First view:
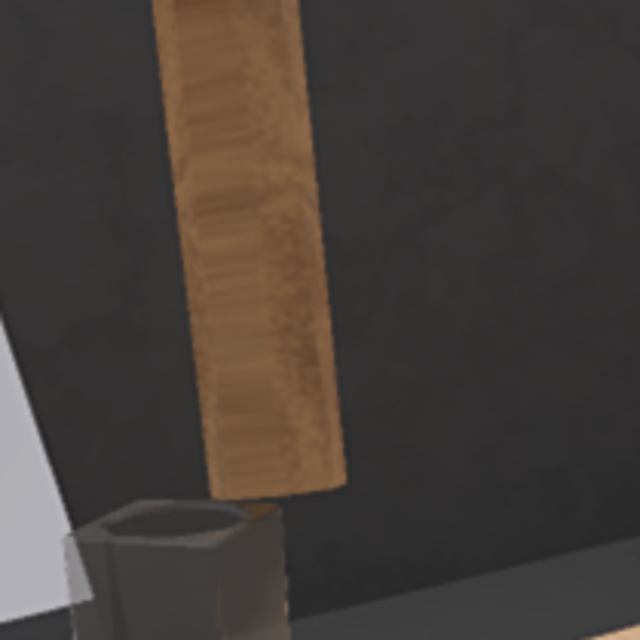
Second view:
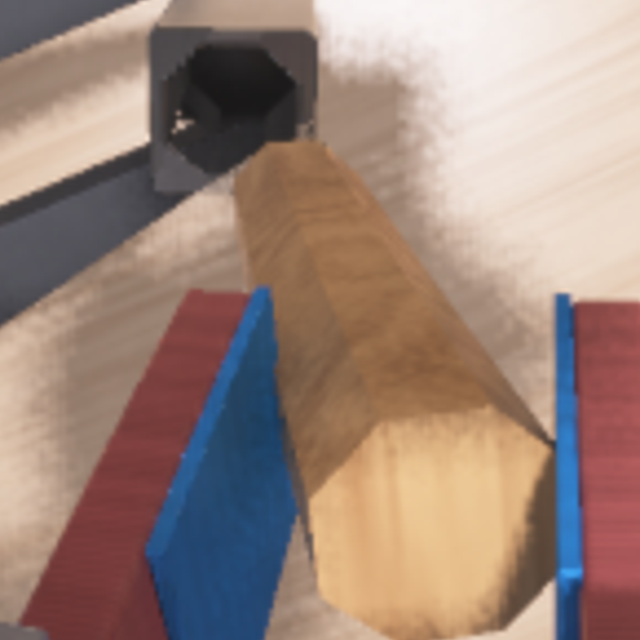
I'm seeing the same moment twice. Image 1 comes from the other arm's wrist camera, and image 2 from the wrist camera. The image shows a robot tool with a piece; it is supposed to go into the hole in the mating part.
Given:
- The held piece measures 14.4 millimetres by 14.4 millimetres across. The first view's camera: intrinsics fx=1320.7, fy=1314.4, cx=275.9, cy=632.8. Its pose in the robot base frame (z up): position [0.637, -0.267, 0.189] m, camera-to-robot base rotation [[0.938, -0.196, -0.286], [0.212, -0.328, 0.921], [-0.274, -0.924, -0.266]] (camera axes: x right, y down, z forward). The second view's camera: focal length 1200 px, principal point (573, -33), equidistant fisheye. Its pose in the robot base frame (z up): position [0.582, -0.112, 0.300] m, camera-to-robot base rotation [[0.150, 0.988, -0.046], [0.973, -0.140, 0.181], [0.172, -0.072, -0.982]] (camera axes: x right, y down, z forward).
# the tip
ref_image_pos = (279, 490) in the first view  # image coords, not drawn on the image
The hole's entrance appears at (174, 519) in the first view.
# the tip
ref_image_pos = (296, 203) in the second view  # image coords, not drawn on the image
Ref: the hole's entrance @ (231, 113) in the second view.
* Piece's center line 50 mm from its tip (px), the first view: (228, 30)
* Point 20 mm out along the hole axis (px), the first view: (159, 339)
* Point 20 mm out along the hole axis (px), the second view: (219, 168)
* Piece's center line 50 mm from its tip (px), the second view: (367, 364)
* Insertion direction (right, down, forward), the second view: [-0.21, -0.14, 0.97]
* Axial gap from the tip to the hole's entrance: 1.9 mm
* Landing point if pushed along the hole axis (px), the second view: (296, 198)
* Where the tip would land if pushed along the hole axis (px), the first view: (280, 507)
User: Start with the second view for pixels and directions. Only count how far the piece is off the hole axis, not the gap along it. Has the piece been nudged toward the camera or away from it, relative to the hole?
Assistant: Away from it
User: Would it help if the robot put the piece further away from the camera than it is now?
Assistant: No
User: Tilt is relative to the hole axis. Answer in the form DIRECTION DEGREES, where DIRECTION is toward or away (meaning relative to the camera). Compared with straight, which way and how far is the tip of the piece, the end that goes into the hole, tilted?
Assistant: away 6.3
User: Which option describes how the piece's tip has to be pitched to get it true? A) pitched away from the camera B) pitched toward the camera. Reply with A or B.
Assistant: B
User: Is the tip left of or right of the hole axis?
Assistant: Right
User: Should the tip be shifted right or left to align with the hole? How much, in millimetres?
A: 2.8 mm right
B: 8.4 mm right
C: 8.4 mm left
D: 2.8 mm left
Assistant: C
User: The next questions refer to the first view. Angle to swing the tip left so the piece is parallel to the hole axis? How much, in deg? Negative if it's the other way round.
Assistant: +2.5
